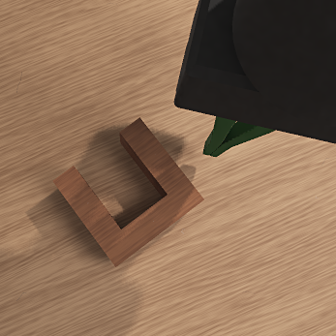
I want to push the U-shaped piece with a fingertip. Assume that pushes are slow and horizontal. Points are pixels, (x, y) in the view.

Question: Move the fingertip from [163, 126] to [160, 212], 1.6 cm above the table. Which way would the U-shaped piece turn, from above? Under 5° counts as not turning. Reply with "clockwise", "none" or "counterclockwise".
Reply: clockwise
